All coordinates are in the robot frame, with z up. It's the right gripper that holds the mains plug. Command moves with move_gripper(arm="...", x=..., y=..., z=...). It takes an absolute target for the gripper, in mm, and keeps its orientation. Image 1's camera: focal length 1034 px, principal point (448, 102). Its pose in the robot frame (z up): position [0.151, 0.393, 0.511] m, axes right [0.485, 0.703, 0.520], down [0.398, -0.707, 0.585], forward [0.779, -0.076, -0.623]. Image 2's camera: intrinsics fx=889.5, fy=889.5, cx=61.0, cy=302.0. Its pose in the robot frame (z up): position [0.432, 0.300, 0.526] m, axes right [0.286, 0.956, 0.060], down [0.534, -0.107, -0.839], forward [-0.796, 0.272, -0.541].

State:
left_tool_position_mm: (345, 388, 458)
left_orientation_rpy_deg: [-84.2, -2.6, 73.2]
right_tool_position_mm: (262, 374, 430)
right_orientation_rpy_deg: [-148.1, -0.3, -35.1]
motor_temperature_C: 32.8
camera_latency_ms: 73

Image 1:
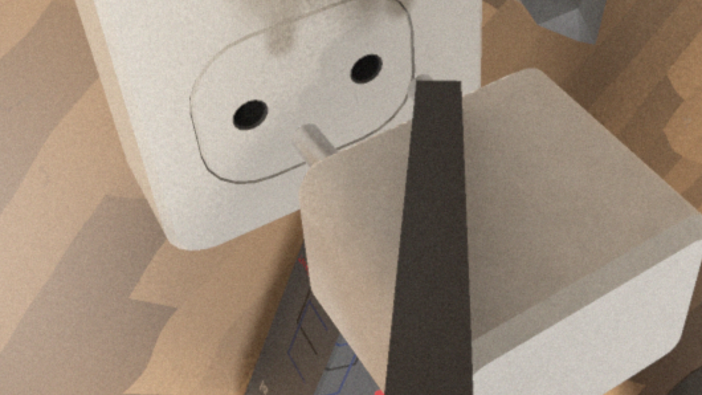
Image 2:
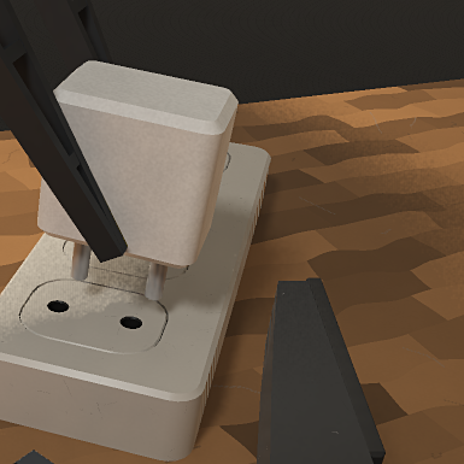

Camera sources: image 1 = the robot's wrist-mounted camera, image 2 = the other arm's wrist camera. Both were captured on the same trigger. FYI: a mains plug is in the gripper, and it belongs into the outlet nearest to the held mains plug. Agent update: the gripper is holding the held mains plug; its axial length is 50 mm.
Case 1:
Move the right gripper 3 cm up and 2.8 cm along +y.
move_gripper(arm="right", x=262, y=402, z=460)
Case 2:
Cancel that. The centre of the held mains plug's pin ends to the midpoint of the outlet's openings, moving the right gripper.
move_gripper(arm="right", x=261, y=370, z=422)
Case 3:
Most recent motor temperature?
32.8 C
